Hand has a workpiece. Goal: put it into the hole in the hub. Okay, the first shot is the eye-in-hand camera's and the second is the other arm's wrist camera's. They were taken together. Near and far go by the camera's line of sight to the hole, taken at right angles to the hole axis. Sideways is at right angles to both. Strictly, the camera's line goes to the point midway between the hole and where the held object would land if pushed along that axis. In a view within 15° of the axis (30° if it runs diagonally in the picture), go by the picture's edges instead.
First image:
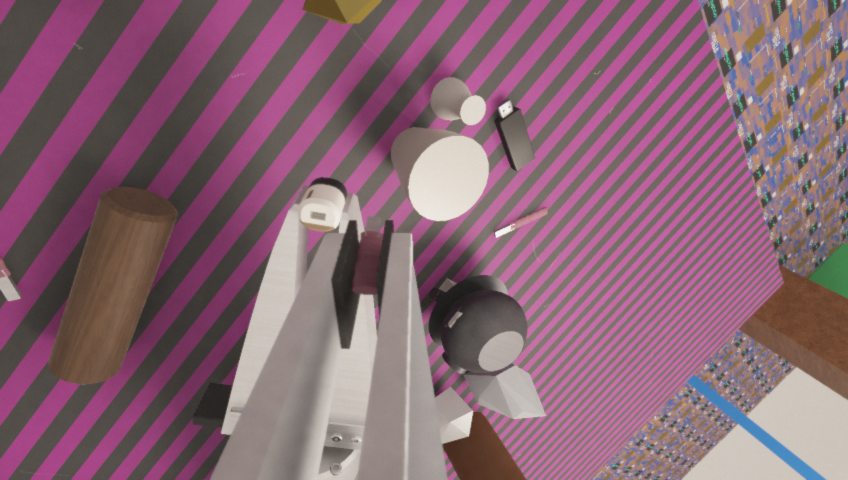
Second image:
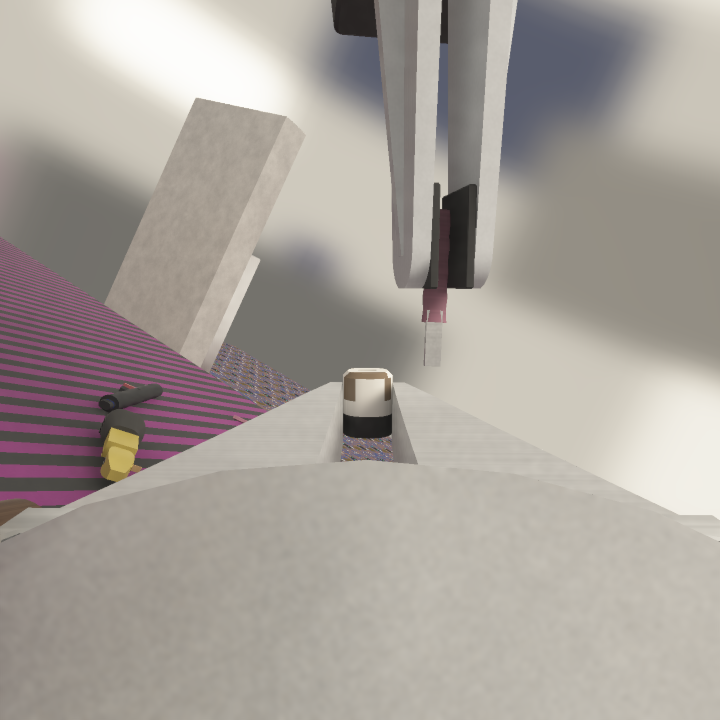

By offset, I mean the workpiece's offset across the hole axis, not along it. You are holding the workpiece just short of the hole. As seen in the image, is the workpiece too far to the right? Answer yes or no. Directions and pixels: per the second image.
Yes
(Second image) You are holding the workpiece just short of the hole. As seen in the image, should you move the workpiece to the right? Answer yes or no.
No
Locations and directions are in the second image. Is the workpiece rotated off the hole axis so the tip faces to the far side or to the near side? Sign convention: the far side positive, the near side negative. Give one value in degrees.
-8
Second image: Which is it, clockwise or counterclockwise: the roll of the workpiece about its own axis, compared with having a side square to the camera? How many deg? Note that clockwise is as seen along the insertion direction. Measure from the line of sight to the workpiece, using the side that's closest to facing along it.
Can't tell exactly from this view: somewhere between 2 deg counterclockwise and 32 deg counterclockwise. A closer look or another angle would help.
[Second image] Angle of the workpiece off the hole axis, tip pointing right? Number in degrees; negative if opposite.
-2
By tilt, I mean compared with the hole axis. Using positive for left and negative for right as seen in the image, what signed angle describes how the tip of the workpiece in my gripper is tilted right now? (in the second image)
2°
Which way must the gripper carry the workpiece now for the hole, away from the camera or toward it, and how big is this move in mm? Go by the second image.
Toward the camera, 3 mm.
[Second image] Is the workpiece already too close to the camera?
No
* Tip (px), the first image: (374, 219)
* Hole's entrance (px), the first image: (317, 216)
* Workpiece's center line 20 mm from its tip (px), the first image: (370, 249)
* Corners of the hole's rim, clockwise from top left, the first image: (310, 210), (325, 213), (325, 221), (309, 218)
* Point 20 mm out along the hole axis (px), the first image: (301, 253)
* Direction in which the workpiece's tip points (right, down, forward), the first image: [-0.06, -0.42, 0.91]
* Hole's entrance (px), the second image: (367, 370)
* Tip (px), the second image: (431, 366)
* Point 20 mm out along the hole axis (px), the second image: (367, 290)
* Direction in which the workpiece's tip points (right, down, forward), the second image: [-0.04, 1.00, 0.00]
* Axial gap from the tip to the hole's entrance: 1 mm
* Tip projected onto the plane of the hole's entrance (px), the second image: (431, 369)
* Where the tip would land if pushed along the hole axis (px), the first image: (374, 218)
